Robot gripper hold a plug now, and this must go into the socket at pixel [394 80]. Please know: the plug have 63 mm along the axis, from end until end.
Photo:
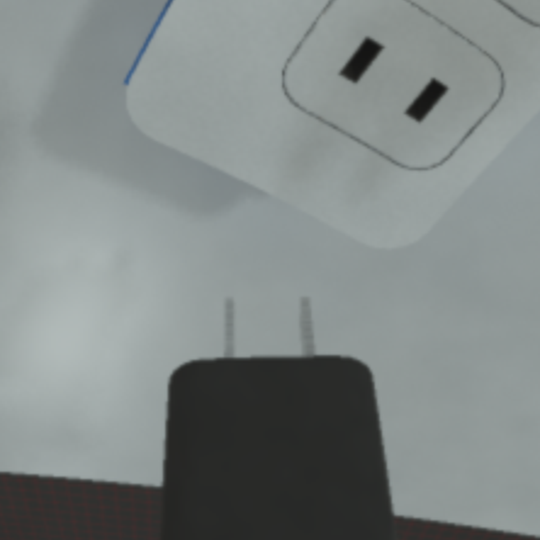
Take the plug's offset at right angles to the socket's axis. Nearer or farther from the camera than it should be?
farther
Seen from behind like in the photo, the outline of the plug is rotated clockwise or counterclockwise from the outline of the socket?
counterclockwise
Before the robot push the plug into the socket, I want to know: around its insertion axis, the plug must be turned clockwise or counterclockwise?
Clockwise
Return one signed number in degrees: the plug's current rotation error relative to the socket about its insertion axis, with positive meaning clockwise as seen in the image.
-30
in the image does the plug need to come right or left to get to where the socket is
right
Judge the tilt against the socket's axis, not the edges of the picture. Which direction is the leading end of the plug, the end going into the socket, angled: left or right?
left
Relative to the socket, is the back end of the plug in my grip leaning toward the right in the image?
Yes
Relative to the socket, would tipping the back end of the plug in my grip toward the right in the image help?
No
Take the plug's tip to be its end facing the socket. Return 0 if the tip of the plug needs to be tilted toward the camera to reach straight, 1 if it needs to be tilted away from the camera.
1
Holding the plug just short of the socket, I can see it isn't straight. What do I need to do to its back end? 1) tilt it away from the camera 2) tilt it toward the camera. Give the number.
2
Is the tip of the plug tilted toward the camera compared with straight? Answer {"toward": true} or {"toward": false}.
{"toward": true}
